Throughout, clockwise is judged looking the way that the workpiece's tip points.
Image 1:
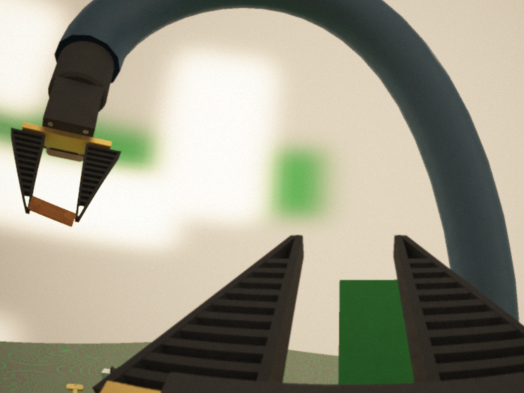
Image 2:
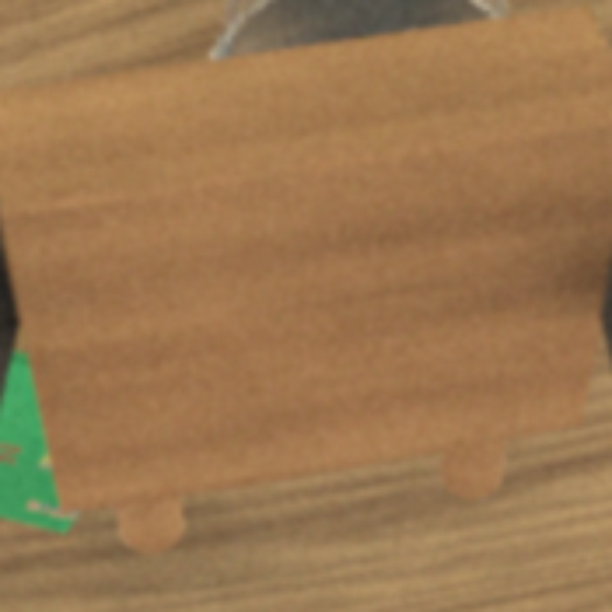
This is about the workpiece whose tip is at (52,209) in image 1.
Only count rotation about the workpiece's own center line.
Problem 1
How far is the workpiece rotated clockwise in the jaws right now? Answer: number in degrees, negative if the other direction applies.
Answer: -11
